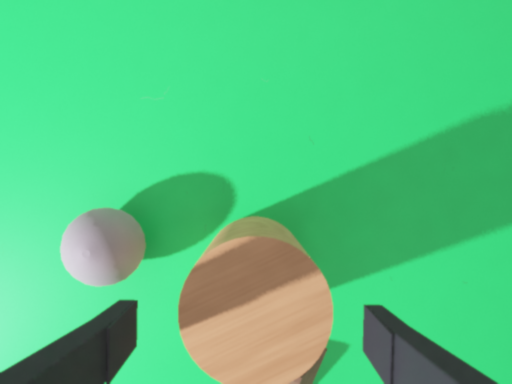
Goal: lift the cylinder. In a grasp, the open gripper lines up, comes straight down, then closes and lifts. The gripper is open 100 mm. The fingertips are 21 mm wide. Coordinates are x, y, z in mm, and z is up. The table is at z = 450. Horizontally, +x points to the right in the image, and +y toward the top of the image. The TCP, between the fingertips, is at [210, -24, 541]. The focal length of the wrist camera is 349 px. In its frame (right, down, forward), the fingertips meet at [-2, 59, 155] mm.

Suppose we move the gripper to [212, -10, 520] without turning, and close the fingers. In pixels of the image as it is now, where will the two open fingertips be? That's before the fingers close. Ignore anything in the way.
[154, 278] and [352, 282]

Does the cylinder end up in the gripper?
Yes.
